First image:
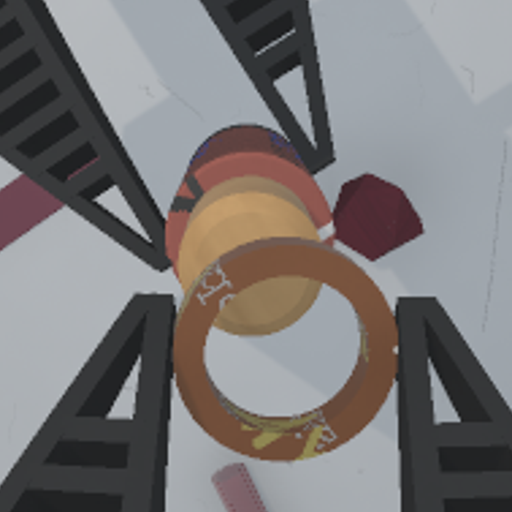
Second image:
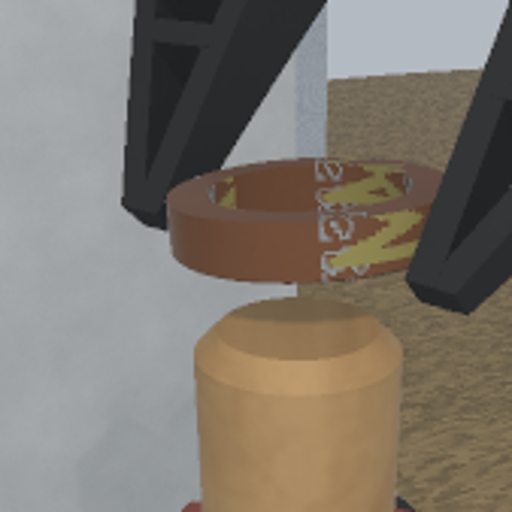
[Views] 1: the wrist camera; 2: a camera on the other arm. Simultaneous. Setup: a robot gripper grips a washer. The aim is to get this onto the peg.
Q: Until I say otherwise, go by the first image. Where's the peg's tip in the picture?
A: (251, 269)
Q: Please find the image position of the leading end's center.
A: (282, 343)
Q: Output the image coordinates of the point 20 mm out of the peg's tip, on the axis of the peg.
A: (254, 315)
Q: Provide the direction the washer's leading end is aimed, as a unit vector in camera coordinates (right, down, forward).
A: [-0.14, -0.12, 0.98]
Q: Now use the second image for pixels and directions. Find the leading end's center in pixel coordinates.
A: (312, 240)
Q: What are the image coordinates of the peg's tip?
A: (298, 326)
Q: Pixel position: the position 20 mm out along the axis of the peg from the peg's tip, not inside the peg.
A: (298, 86)
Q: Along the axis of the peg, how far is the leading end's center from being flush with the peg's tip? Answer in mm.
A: 4.8 mm
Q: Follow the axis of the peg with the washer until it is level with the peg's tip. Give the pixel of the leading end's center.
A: (312, 291)
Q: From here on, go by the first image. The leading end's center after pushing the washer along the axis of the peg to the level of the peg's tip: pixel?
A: (280, 331)
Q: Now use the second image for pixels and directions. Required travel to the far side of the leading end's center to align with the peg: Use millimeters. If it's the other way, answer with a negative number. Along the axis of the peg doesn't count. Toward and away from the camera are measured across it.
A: -8.1
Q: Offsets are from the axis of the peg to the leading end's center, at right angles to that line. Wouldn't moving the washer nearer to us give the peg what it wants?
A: Yes
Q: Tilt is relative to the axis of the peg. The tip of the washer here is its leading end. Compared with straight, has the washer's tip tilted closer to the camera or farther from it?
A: Closer to the camera.
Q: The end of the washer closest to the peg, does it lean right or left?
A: It leans right.
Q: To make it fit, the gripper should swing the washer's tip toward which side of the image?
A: Left
